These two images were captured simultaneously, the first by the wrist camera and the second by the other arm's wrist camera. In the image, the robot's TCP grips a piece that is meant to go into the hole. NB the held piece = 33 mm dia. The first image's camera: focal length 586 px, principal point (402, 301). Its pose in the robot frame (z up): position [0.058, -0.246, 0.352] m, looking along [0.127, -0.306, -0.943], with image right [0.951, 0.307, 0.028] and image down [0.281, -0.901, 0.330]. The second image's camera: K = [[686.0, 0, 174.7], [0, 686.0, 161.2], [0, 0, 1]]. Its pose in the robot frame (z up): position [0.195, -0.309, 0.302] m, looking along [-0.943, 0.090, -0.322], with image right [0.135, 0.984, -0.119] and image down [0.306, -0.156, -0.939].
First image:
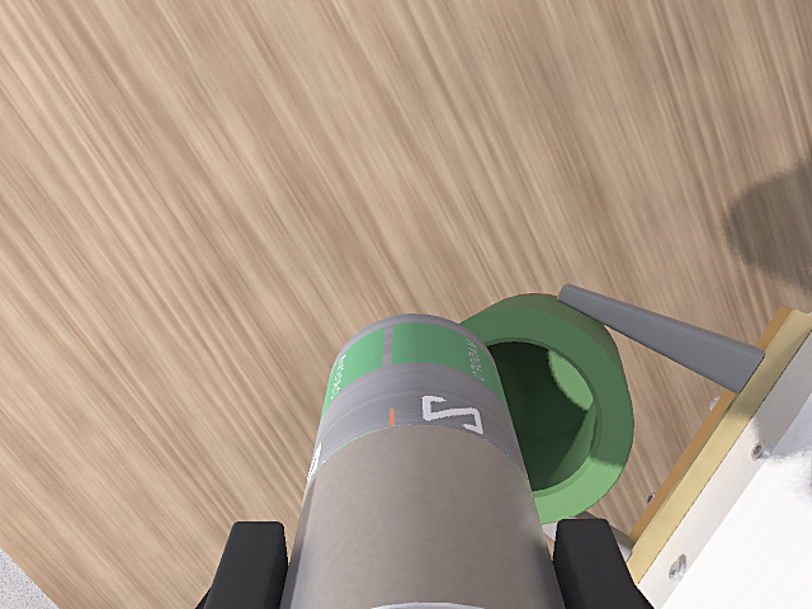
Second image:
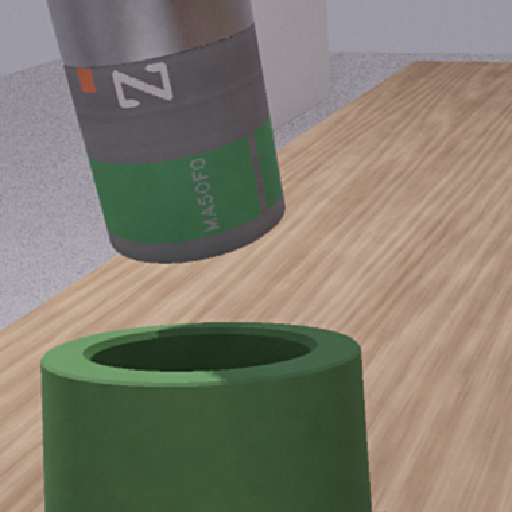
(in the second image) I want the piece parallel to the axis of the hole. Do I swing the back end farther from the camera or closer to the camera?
farther
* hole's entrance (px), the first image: (515, 418)
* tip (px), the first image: (414, 389)
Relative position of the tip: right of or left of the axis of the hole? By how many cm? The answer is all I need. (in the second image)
0.06 cm right
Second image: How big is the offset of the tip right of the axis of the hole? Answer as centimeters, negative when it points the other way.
0.06
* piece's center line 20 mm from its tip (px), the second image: (174, 118)
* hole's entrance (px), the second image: (199, 345)
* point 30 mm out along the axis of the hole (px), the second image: (190, 152)
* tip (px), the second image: (197, 220)
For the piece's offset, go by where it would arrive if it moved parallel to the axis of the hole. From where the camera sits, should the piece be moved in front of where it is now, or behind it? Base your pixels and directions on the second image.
in front
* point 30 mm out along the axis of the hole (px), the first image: (493, 467)
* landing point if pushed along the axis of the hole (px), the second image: (202, 325)
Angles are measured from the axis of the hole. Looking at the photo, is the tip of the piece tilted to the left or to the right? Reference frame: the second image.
To the right.
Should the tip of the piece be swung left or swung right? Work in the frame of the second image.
It should be swung left.
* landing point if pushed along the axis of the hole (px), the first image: (438, 369)
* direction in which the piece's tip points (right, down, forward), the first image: [0.00, -0.41, 0.91]
